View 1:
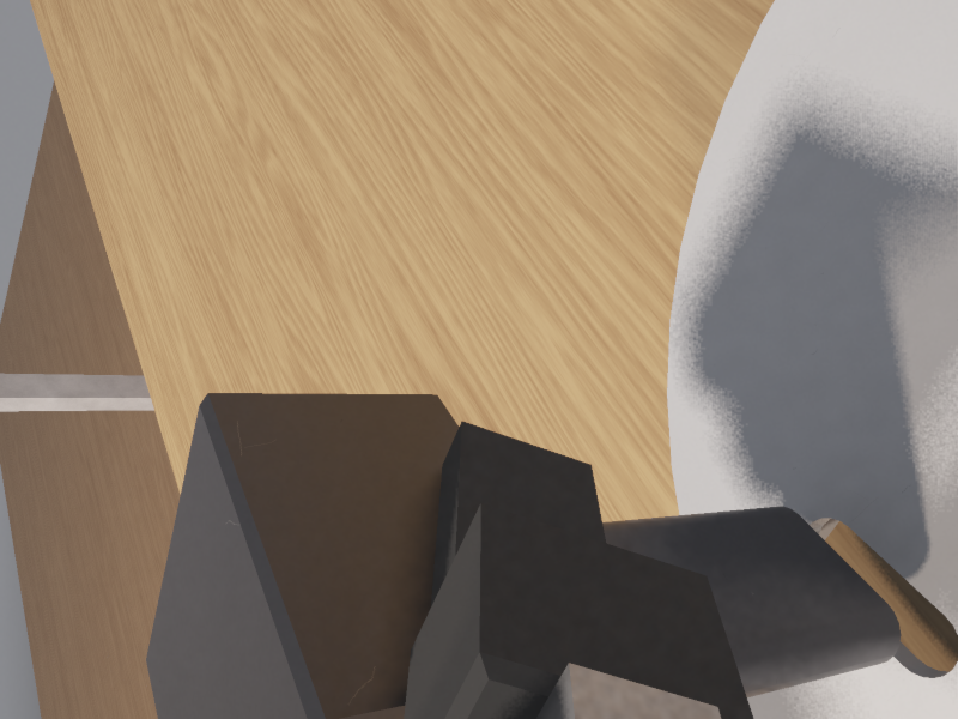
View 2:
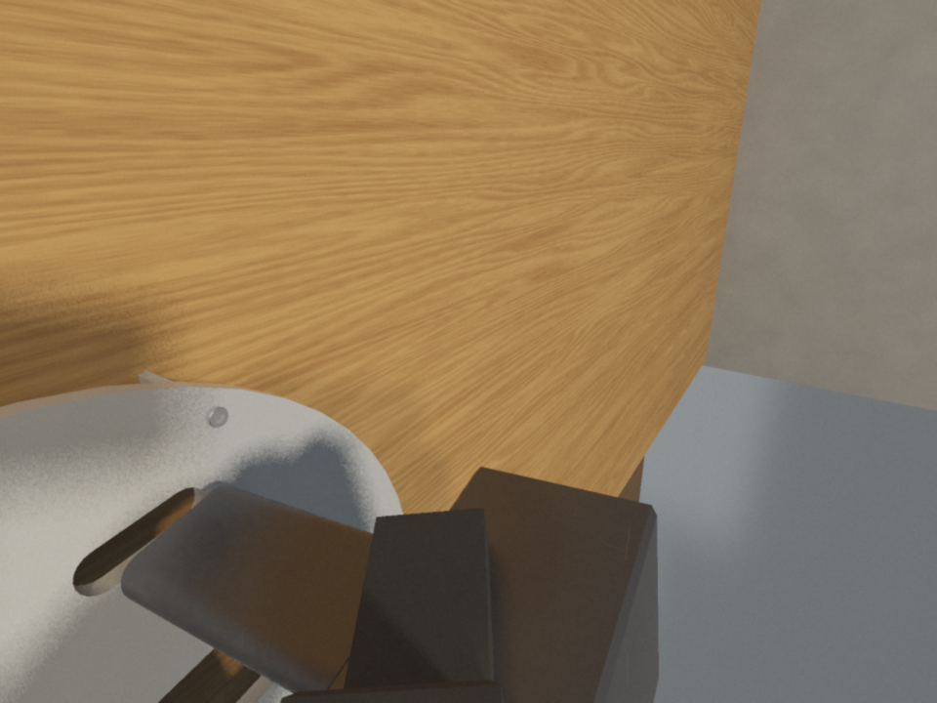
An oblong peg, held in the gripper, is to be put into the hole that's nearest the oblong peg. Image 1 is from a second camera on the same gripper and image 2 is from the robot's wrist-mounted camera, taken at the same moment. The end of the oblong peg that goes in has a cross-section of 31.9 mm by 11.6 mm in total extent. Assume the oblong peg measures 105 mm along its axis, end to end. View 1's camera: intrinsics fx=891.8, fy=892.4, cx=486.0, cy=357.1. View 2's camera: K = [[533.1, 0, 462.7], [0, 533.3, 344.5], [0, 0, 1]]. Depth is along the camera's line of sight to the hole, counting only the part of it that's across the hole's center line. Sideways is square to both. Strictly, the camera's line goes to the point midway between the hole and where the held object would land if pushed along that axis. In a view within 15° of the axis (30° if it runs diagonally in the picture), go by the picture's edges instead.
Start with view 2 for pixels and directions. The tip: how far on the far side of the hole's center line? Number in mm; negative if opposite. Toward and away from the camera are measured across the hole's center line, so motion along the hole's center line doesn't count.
1.4
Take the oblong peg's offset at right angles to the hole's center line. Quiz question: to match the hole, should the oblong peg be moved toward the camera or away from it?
Toward it
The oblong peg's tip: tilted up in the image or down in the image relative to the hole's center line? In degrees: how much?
Down, 6°
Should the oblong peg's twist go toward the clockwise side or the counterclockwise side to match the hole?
clockwise
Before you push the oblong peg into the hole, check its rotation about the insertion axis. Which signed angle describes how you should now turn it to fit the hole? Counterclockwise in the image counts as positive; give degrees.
-2°
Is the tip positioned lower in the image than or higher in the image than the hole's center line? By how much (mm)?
Higher, 4.6 mm
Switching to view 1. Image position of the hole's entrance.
(874, 594)
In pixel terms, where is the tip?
(827, 580)
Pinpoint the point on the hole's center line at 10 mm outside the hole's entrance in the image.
(844, 602)
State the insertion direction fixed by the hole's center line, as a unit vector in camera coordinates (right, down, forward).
[0.78, 0.03, 0.63]
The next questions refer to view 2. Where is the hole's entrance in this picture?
(146, 538)
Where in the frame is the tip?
(183, 537)
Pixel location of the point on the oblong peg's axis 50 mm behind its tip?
(340, 605)
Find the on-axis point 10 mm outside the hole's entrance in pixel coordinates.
(168, 554)
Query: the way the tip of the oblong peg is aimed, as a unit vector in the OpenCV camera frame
[-0.87, -0.09, 0.49]
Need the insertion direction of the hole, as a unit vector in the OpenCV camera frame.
[-0.83, -0.19, 0.53]
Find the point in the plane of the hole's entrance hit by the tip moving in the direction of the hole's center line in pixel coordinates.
(164, 524)
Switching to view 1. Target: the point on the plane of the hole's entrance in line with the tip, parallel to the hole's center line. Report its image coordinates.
(853, 574)
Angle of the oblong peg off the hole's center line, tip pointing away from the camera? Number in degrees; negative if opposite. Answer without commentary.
-6
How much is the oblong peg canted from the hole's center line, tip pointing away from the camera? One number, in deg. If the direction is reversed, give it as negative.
-6
